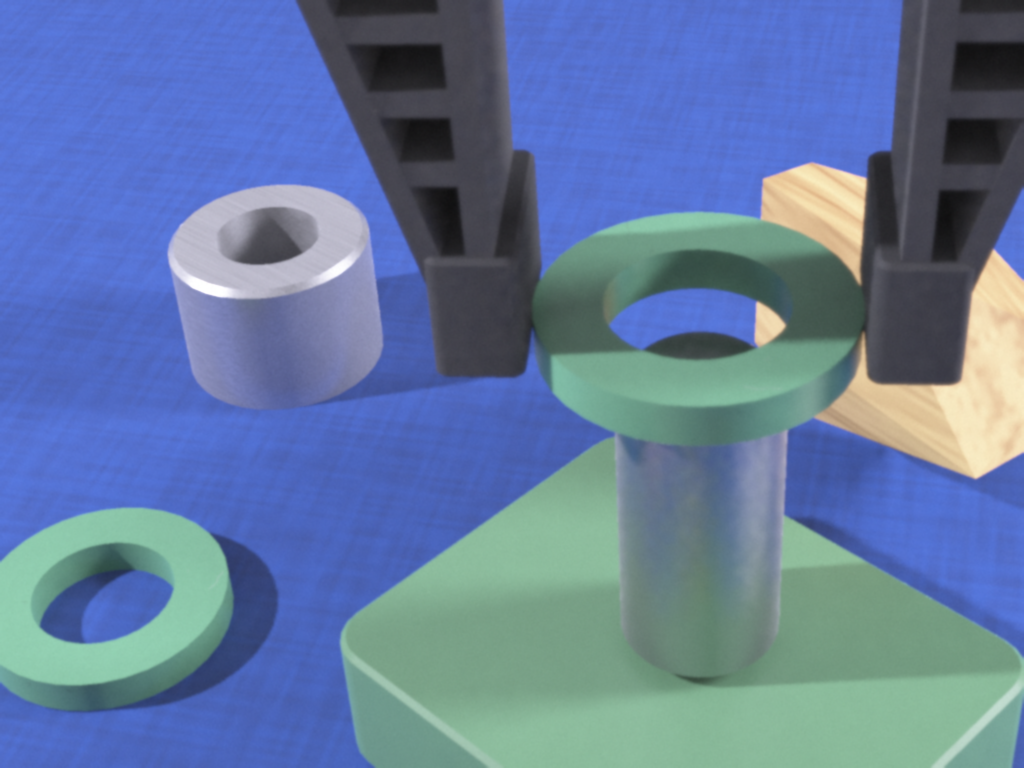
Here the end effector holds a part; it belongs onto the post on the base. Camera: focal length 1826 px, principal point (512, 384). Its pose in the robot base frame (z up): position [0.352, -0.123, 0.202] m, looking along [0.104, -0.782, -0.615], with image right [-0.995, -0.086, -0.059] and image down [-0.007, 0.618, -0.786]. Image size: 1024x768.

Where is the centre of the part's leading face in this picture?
(696, 342)
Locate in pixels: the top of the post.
(700, 372)
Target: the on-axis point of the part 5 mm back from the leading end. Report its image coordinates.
(697, 305)
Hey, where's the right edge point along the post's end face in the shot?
(770, 372)
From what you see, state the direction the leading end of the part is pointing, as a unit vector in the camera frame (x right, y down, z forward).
[0.06, 0.78, 0.62]
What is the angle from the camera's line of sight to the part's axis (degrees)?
53°
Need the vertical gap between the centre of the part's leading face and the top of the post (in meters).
0.0039 m
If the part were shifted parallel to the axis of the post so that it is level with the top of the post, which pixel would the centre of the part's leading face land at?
(696, 371)
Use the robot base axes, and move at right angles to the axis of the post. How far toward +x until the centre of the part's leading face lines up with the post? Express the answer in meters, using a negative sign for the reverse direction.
-0.0004
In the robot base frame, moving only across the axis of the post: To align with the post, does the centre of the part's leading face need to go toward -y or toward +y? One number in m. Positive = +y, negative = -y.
0.0002
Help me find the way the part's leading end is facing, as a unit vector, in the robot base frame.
[0.00, 0.00, -1.00]
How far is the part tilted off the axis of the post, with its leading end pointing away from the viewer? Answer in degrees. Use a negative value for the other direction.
0
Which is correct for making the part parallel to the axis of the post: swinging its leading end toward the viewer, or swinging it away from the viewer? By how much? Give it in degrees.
0°
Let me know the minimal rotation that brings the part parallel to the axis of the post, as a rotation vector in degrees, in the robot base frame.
[0, 0, 0]
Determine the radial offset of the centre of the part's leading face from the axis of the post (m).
0.0005 m
